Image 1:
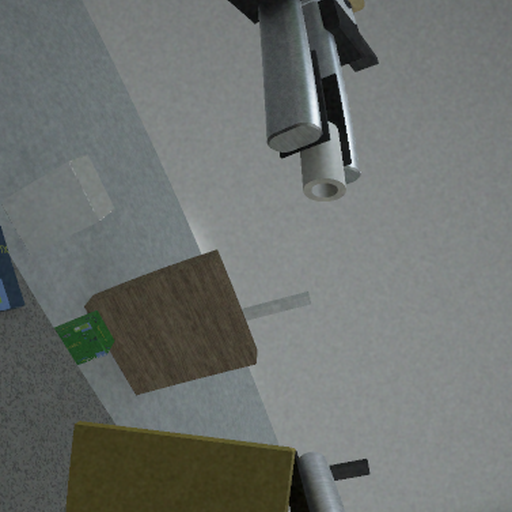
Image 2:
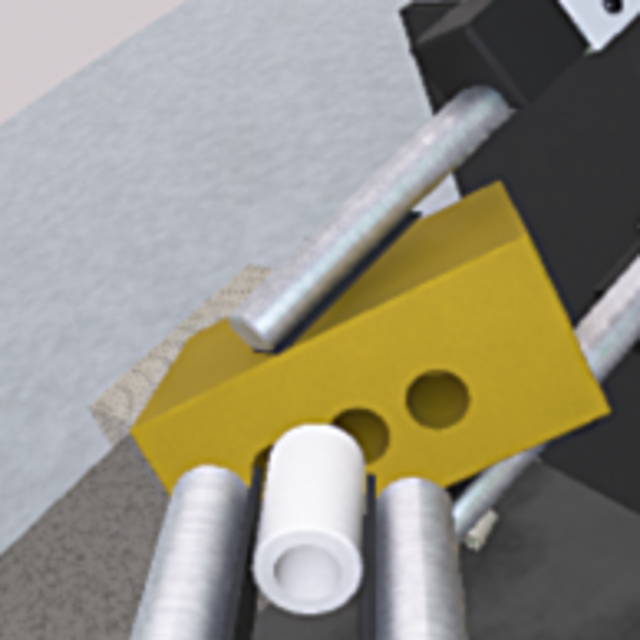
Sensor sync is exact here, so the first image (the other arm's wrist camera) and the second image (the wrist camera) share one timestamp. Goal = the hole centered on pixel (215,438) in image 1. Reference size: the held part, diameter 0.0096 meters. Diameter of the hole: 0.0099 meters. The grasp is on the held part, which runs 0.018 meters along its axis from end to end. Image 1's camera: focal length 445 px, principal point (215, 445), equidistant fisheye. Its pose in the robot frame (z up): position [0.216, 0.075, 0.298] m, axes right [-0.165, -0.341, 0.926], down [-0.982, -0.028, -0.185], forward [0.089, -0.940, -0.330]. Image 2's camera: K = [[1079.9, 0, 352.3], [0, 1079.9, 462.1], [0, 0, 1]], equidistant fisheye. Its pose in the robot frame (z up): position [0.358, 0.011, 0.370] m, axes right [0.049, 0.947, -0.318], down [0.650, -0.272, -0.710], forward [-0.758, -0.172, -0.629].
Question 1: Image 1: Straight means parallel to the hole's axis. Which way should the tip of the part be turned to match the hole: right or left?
Left

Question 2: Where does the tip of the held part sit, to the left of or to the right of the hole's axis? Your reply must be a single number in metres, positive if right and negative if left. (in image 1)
+0.0181

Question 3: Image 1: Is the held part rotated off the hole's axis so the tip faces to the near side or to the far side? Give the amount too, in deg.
2° to the near side

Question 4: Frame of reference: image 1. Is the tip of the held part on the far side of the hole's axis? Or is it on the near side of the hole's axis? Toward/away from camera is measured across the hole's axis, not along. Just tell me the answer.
Near side

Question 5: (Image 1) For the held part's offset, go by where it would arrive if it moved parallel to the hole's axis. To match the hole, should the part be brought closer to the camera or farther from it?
Farther
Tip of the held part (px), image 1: (324, 190)
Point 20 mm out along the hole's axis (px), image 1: (226, 348)
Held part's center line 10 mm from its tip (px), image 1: (321, 156)
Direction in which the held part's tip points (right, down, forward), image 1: [-0.02, 1.00, -0.03]
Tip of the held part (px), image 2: (316, 466)
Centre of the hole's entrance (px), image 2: (358, 438)
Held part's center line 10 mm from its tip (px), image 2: (312, 520)
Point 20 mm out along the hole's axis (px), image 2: (352, 492)
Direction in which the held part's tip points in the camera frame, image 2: [0.02, -0.50, 0.86]
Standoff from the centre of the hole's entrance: 0.0572 m
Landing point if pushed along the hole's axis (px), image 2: (347, 312)
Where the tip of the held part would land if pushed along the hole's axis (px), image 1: (302, 448)
